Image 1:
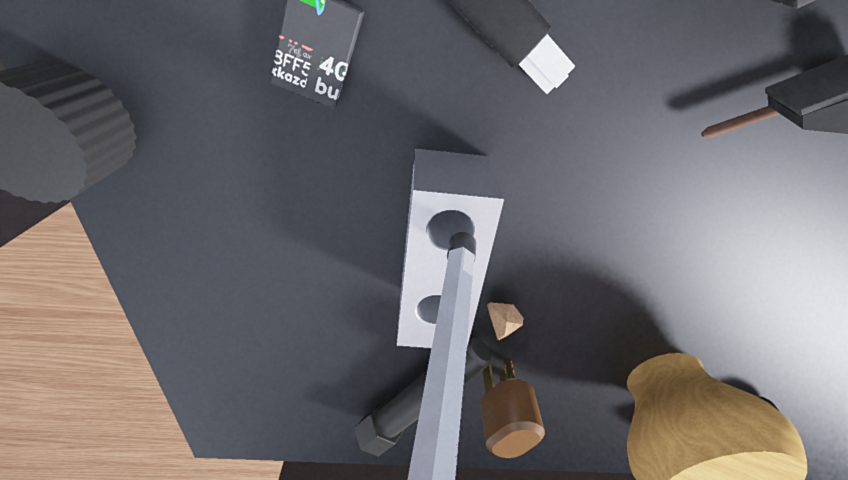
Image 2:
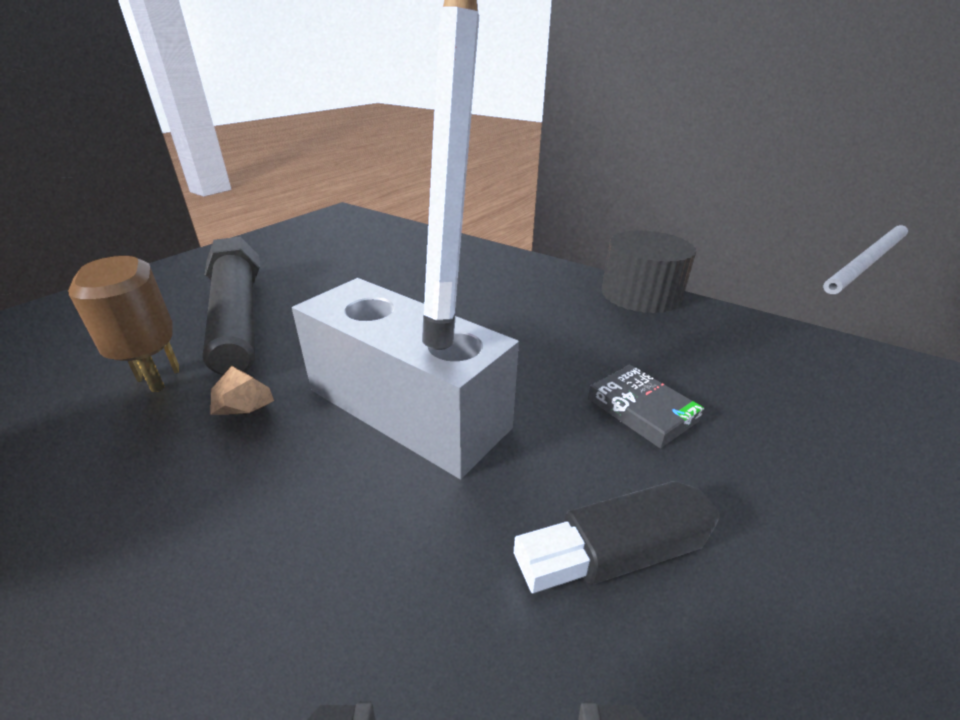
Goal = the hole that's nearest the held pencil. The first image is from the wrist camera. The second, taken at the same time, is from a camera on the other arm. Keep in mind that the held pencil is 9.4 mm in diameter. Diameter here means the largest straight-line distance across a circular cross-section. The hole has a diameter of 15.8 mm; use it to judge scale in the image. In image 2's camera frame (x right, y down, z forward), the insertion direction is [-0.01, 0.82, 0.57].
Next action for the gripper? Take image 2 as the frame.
Tilt the held pencil's back end 5.6° to the left and 7.0° toward the viewer, pivoting on its leading end. Move the held pencil 5.4 mm to the right. Then push it straight in.
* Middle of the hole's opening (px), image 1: [450, 230]
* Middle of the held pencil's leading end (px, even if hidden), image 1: [463, 242]
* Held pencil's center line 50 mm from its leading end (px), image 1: [447, 357]
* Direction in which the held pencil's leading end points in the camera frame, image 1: [0.16, -0.54, 0.82]
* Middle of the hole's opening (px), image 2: [455, 345]
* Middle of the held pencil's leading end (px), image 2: [437, 344]
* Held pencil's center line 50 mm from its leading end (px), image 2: [449, 164]
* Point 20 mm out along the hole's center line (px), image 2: [454, 285]
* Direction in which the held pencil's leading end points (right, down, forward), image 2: [-0.10, 0.88, 0.46]
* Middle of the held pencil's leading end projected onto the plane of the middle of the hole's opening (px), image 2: [437, 349]
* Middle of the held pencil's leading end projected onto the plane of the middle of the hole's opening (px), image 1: [462, 239]
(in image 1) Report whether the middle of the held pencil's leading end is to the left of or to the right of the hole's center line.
Right
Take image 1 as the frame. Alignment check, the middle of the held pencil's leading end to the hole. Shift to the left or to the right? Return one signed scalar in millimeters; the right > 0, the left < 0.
-3.8
